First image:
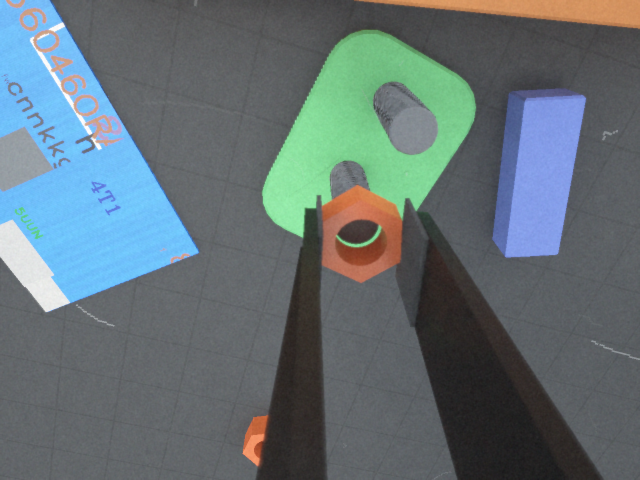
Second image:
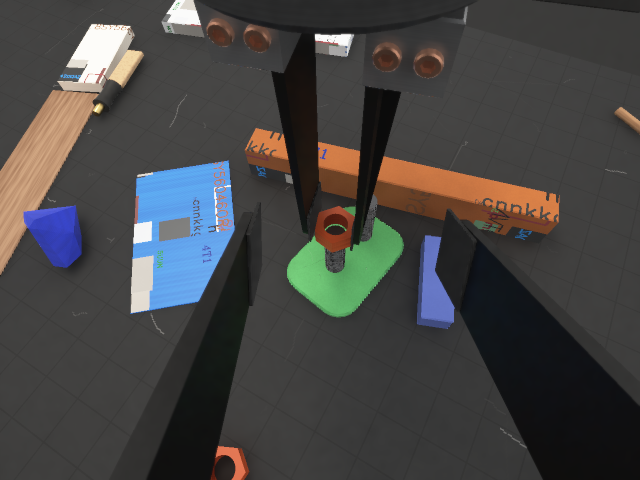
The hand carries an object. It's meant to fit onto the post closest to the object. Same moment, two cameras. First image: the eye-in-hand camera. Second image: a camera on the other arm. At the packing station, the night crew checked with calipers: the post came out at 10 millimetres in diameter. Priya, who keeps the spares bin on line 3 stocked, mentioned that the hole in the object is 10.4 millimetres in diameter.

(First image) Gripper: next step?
It's lined up and straight, so slide it straight on.
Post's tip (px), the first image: (356, 224)
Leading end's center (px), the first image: (357, 225)
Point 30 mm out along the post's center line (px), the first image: (372, 302)
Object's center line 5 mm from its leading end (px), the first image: (359, 235)
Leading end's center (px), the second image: (335, 234)
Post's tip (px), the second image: (335, 234)
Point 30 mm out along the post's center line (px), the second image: (335, 194)
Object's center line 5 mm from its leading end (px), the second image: (335, 228)
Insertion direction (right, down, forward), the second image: [0.03, 0.48, 0.88]
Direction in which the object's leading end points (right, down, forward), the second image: [0.03, 0.47, 0.88]
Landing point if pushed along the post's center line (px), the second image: (335, 234)
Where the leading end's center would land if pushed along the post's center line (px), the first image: (357, 224)
